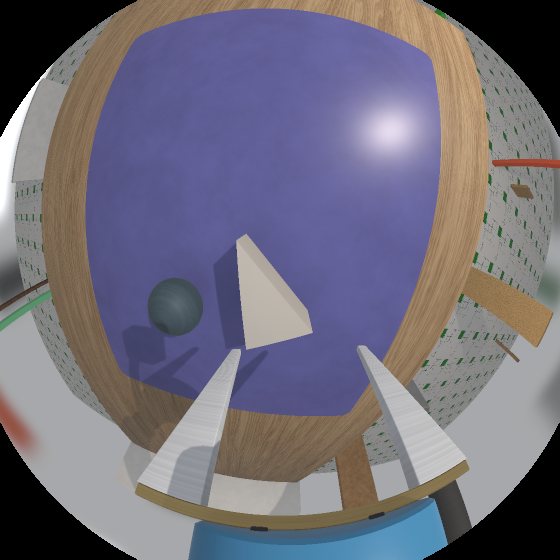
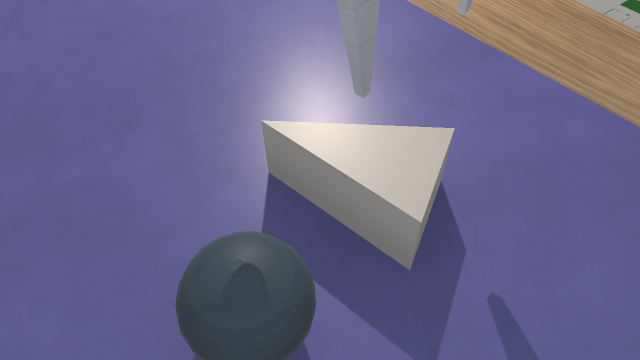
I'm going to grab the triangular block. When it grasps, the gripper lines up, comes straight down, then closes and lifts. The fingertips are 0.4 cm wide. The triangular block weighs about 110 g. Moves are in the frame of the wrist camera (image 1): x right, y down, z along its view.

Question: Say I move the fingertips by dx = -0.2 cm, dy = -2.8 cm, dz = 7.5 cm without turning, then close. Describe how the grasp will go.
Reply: A finger hits the triangular block on the way in.

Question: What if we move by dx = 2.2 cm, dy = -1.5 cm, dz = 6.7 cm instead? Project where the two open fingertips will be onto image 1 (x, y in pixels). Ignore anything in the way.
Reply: (276, 311) and (352, 309)

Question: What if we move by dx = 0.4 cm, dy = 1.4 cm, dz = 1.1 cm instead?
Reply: (250, 363) and (354, 360)

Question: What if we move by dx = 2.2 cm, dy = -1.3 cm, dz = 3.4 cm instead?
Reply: (277, 321) and (366, 317)

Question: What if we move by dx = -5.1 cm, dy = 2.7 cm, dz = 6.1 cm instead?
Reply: (204, 351) and (278, 354)
